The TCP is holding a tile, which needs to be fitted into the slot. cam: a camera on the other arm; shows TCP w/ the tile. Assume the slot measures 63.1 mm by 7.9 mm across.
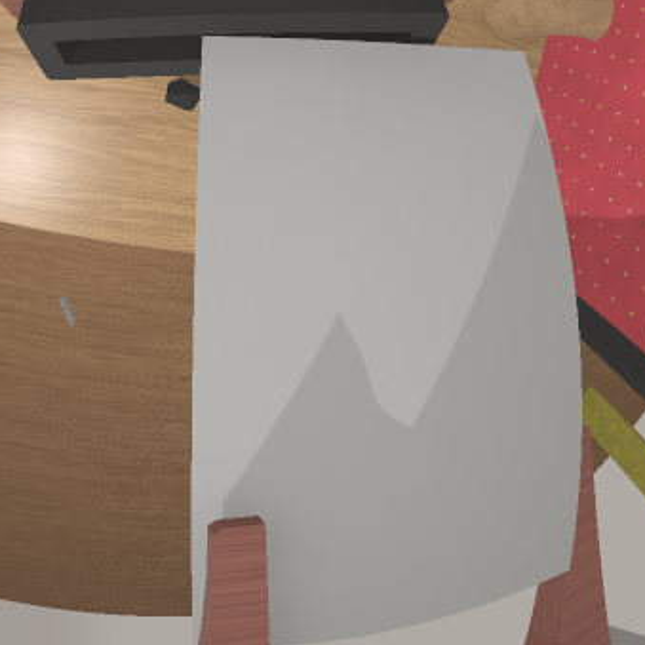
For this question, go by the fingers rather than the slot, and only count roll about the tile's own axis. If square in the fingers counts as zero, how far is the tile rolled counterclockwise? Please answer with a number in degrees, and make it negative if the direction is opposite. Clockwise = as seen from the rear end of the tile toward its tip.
+9

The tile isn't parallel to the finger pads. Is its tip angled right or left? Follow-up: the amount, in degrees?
2 degrees right

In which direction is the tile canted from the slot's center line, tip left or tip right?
right

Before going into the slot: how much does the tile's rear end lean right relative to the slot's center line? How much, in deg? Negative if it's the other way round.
-2

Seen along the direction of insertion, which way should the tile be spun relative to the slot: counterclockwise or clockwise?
It should be spun counterclockwise.

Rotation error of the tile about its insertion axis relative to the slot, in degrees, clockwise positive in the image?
+2

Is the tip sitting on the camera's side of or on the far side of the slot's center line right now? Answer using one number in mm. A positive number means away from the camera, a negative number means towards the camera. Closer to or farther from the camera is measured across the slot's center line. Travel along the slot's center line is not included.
+5.5
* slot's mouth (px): [234, 46]
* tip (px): [375, 51]
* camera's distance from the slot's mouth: 8.4 cm
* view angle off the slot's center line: 57 degrees
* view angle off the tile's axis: 59 degrees
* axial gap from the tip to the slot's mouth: 1.3 mm
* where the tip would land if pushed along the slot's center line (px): [374, 45]
